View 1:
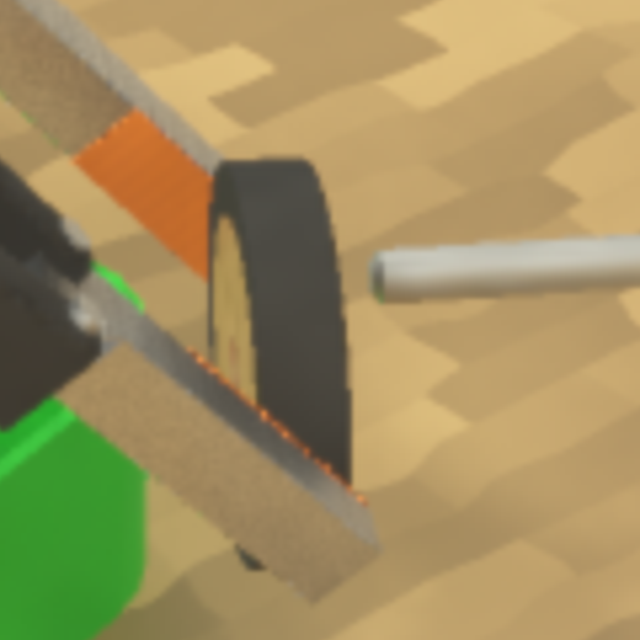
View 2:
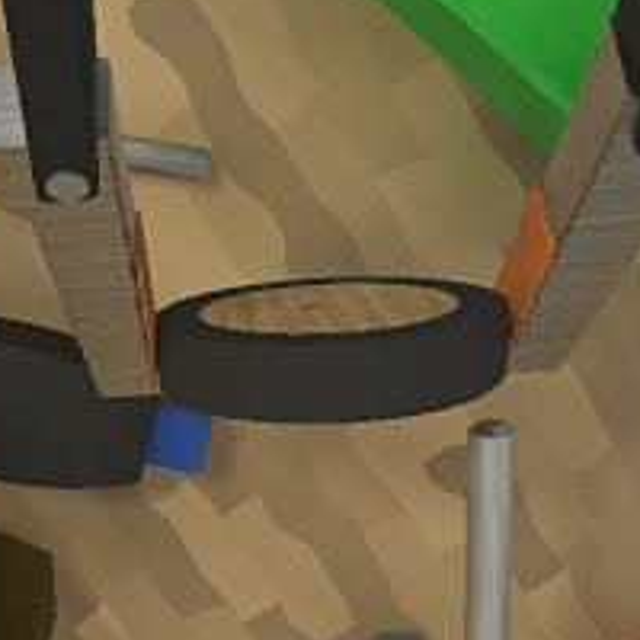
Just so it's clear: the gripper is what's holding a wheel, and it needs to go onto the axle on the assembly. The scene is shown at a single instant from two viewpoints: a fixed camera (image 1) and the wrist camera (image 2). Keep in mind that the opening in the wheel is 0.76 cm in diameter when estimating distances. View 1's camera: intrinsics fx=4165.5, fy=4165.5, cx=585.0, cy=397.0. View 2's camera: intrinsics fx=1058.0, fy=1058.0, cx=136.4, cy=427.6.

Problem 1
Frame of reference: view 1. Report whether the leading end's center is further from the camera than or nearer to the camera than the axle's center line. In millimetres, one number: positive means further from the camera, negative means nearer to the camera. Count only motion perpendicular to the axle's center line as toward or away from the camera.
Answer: -25

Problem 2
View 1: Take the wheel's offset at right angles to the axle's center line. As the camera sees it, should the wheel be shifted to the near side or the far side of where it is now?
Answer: the far side
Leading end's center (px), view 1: (319, 360)
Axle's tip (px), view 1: (369, 278)
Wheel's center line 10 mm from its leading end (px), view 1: (239, 365)
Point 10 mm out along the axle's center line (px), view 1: (293, 283)
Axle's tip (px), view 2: (491, 422)
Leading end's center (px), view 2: (328, 375)
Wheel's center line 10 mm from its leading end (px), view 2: (326, 310)
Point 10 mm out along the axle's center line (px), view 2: (492, 360)
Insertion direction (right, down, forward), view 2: [0.08, 0.95, 0.29]
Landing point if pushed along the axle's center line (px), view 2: (329, 444)
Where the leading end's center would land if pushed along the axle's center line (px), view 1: (405, 354)

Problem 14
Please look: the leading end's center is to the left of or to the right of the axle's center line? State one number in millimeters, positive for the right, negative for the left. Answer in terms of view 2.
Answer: -24

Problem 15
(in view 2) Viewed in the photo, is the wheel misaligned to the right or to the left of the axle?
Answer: Left
